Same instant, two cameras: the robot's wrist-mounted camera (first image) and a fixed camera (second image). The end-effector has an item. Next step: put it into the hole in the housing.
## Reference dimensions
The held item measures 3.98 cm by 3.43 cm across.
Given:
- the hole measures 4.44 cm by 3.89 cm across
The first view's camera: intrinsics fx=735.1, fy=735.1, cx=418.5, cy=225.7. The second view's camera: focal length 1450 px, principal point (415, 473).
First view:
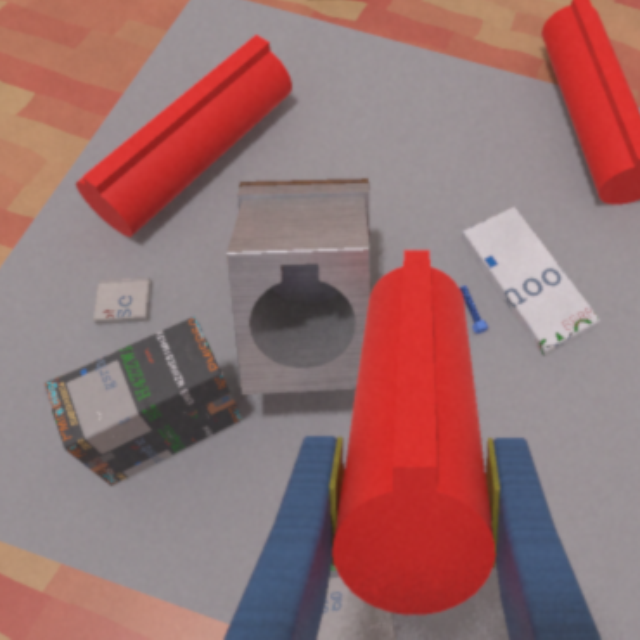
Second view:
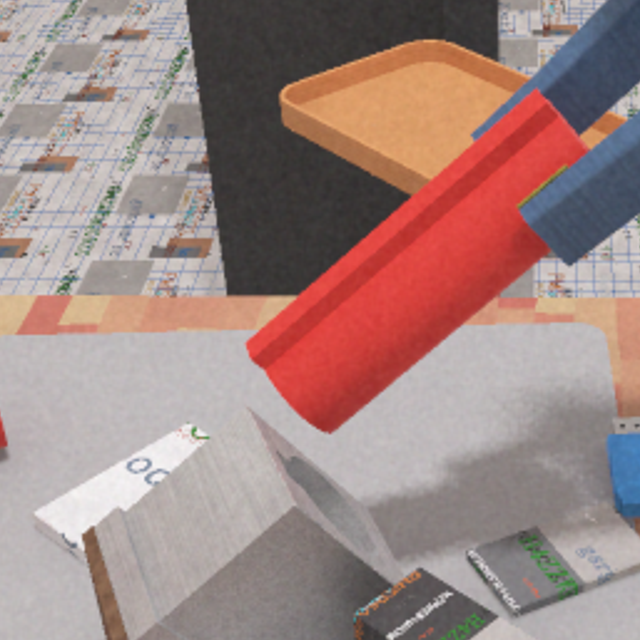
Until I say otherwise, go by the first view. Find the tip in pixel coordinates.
(416, 308)

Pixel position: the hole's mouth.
(303, 324)

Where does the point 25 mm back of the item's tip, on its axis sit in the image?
(416, 344)

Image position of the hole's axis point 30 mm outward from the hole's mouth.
(299, 372)

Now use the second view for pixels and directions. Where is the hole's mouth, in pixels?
(334, 506)

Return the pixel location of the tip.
(297, 389)

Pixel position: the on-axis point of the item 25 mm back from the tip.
(357, 338)

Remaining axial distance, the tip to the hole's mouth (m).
0.0103 m

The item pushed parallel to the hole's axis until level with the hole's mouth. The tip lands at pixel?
(272, 411)

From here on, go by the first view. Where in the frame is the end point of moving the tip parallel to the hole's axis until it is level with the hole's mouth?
(413, 294)

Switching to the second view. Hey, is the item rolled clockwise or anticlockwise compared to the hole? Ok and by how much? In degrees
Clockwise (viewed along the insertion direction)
0°

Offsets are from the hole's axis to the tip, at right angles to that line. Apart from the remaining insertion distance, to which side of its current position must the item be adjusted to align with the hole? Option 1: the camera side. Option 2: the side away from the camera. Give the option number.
1

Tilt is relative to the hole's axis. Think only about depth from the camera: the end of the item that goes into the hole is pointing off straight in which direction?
Away from the camera

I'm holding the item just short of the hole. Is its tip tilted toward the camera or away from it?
Away from the camera.

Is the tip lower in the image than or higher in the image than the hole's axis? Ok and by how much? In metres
0.0337 m higher

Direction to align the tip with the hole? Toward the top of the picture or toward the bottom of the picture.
Down

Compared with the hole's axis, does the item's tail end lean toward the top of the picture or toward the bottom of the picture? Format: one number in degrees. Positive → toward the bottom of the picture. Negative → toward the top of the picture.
1

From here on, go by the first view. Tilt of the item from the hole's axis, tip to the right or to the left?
Right

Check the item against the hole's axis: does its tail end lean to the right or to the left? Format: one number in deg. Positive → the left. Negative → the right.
6

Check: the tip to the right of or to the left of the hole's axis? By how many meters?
0.0412 m right

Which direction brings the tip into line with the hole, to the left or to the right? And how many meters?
0.0412 m left

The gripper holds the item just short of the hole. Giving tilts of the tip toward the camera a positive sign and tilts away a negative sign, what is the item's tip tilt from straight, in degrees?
-4°

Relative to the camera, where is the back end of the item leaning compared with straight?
Toward the camera

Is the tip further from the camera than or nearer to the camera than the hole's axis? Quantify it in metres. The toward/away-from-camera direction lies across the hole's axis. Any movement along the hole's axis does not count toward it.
0.0097 m nearer
